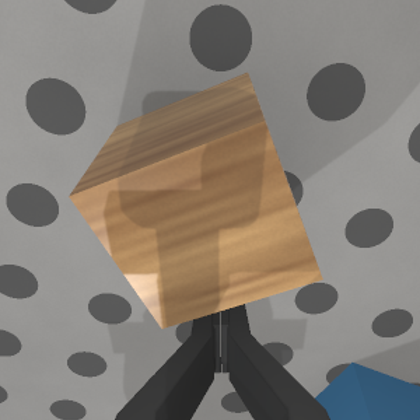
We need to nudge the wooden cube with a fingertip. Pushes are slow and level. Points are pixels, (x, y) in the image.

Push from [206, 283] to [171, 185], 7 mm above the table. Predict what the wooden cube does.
It slides, and turns clockwise by about 25° (seen from above).
